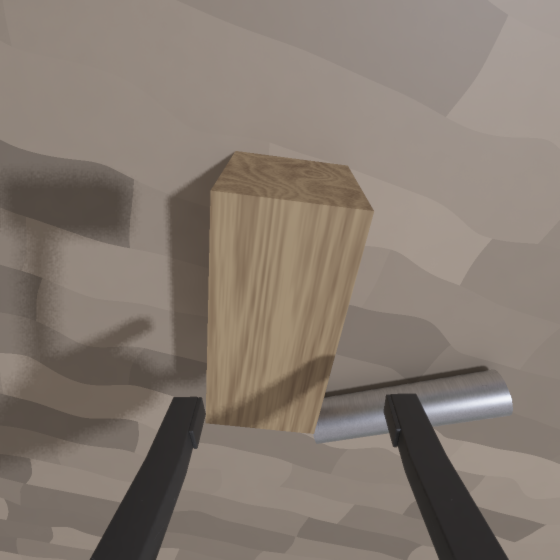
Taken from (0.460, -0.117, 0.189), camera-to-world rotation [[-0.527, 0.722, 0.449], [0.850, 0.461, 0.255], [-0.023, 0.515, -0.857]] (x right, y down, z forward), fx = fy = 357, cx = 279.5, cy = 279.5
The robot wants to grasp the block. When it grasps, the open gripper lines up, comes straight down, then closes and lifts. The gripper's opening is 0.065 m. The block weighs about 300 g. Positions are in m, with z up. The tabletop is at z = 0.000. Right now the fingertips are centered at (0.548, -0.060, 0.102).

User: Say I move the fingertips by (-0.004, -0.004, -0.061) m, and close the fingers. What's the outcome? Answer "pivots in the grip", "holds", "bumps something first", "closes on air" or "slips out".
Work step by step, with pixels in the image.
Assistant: Open fingertips: (225, 299) and (355, 295)
Their height above the table: 0.041 m
Way in: a finger hits the block at (215, 340).
Answer: bumps something first

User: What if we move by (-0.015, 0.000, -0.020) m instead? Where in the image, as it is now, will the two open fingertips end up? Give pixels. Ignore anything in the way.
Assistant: (230, 342) and (397, 338)

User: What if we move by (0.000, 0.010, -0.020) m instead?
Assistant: (235, 374) and (391, 371)

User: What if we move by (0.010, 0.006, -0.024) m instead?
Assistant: (217, 379) and (367, 376)

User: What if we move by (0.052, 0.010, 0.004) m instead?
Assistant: (170, 490) and (323, 490)

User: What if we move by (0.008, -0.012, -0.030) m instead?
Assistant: (185, 350) and (334, 347)

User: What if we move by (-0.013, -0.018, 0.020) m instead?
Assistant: (151, 415) and (380, 412)

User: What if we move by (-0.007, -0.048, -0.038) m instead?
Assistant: (124, 278) and (281, 274)

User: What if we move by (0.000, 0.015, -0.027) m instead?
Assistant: (246, 368) and (396, 365)
